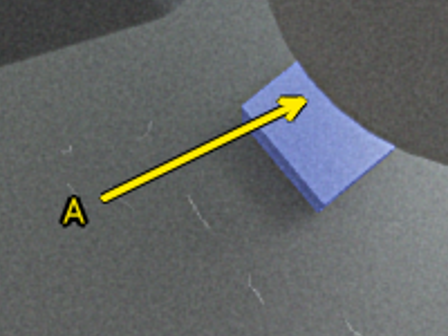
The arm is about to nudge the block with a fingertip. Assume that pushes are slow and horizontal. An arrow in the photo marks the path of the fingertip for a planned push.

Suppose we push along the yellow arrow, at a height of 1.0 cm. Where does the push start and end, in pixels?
From (104, 198) to (301, 101)

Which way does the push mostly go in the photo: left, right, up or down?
right

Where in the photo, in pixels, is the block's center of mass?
(318, 130)

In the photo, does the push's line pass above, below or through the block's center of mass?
Above it

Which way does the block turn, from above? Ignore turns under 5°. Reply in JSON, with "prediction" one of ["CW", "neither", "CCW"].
{"prediction": "CW"}
